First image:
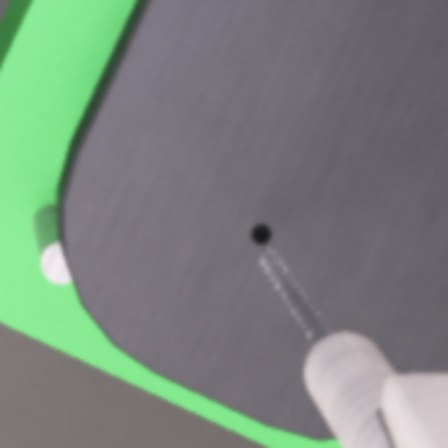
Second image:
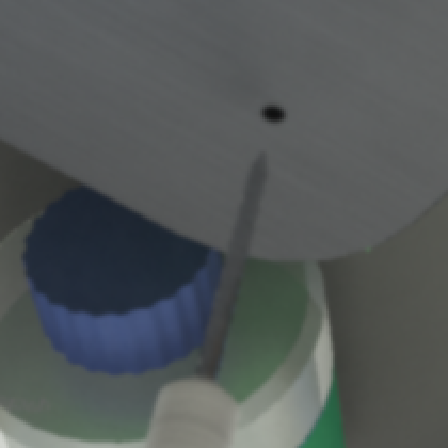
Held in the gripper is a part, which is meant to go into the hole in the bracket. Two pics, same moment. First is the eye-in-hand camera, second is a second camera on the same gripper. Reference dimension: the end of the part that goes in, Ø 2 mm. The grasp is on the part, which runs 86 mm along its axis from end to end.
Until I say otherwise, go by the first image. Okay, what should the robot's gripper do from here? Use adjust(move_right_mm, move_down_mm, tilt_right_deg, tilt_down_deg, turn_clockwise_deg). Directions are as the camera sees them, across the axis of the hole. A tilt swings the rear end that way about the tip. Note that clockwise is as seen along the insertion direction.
adjust(1.1, 0.1, 0, 0, 0)
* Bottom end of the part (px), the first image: [261, 247]
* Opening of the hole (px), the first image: [261, 234]
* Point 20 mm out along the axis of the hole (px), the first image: [306, 299]
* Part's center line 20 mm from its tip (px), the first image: [308, 317]
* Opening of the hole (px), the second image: [273, 113]
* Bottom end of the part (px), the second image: [263, 151]
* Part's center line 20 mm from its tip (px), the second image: [225, 299]
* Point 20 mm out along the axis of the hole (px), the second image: [235, 256]
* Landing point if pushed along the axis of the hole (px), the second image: [271, 121]
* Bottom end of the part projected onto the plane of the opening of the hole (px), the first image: [252, 233]
